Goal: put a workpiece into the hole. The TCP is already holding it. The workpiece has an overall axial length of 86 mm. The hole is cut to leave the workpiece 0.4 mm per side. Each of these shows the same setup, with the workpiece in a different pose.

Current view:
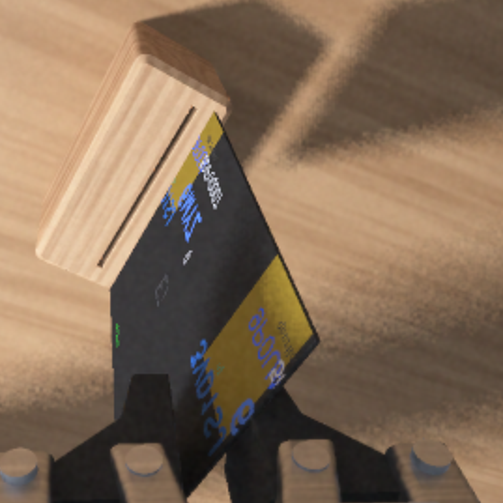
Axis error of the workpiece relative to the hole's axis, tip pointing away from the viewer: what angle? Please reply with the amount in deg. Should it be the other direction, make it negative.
0.5
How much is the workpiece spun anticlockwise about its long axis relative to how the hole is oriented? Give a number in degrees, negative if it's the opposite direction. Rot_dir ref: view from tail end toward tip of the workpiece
1.4
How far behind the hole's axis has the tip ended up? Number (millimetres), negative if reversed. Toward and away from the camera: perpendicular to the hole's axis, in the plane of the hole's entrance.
-6
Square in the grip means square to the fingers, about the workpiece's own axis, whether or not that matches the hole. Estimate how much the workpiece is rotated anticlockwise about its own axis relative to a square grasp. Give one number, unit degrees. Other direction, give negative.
-26.5
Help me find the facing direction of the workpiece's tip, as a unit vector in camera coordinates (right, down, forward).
[-0.04, -0.59, 0.80]
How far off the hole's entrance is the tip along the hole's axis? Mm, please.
22 mm

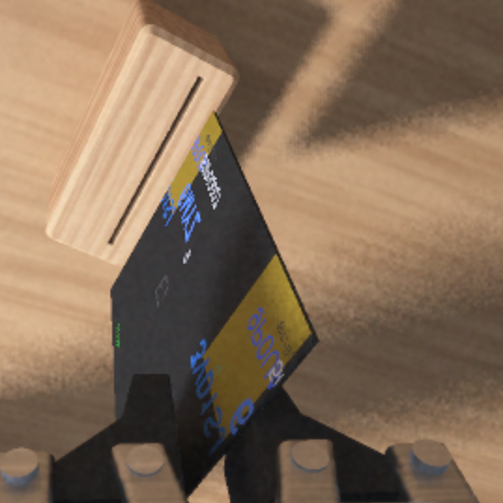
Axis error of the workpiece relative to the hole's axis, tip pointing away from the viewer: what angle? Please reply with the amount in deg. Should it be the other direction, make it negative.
-0.1
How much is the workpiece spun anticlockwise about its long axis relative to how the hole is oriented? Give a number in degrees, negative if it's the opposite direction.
0.0
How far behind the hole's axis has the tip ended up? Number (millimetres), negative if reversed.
0
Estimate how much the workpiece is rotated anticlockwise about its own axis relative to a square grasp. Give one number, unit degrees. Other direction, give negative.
-26.0
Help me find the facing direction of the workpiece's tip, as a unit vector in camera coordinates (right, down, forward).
[-0.04, -0.59, 0.80]
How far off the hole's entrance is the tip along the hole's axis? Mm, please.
26 mm

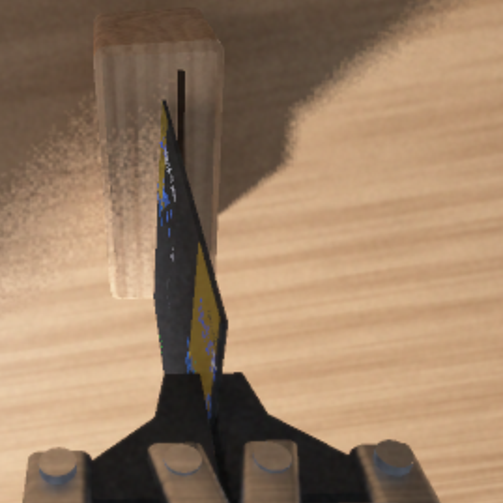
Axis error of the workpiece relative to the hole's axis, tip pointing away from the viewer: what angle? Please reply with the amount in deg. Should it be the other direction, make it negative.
0.0
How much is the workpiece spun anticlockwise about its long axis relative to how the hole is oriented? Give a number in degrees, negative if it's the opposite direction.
-3.3
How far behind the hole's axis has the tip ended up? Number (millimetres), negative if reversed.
4
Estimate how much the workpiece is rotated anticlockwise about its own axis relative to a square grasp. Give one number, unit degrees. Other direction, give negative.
0.0
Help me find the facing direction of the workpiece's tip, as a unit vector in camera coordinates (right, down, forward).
[-0.04, -0.59, 0.80]
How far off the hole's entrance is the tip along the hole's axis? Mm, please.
1 mm

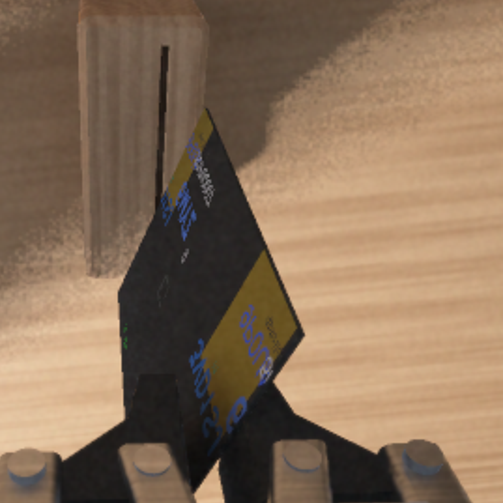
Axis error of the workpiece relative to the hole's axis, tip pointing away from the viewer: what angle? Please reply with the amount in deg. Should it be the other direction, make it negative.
0.0
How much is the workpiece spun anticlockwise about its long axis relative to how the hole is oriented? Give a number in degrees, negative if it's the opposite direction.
-21.5
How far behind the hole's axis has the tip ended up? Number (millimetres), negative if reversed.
10
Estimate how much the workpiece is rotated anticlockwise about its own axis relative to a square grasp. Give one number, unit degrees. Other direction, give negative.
-21.5
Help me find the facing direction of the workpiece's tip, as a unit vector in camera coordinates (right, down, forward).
[-0.04, -0.59, 0.80]
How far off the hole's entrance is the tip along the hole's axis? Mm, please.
4 mm

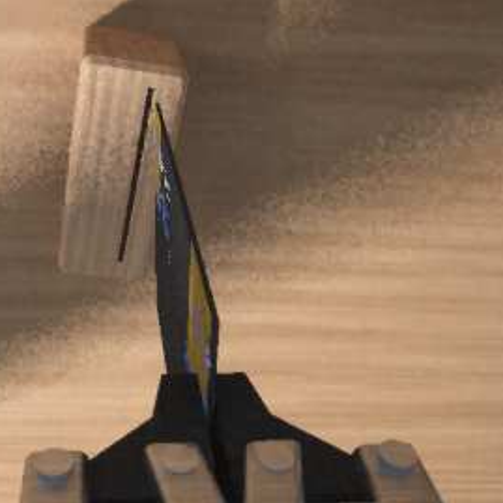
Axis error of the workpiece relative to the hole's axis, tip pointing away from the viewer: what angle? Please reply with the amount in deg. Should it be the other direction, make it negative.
0.3
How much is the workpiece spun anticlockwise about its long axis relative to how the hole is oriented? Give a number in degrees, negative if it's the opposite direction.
10.8
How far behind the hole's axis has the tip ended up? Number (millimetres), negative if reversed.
-5
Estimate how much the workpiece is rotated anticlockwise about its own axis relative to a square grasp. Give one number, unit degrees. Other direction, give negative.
2.2
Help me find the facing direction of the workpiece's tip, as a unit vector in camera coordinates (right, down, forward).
[-0.05, -0.59, 0.81]
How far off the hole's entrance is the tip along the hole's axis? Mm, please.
30 mm

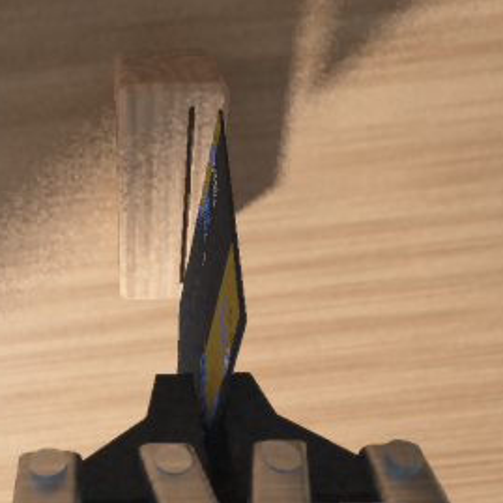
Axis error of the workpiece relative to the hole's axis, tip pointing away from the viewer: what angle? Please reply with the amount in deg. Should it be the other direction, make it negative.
3.6
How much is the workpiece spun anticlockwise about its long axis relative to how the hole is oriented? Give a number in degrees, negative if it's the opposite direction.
-7.0
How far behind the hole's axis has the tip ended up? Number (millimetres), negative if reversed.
-7
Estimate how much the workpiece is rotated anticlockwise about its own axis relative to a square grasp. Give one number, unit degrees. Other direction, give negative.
-6.4
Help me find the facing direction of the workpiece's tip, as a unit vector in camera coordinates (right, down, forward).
[0.08, -0.57, 0.82]
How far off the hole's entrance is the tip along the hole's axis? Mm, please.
23 mm
